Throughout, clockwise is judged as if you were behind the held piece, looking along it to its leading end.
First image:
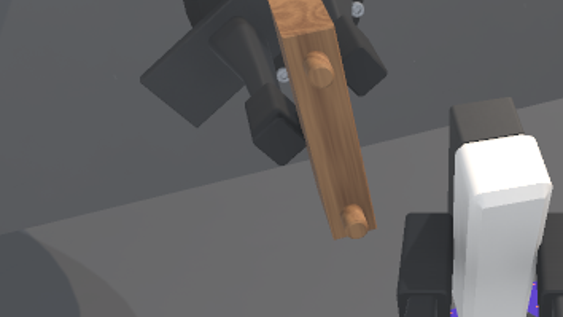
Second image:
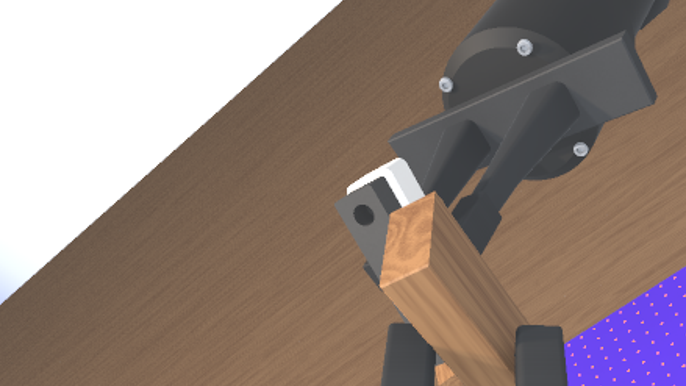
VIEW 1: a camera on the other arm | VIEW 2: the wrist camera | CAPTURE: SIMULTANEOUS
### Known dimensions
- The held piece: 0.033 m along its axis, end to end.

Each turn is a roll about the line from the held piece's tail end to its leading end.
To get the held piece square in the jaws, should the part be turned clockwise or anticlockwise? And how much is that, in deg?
clockwise, 31°

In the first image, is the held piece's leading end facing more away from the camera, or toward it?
toward

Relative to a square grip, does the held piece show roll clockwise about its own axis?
no
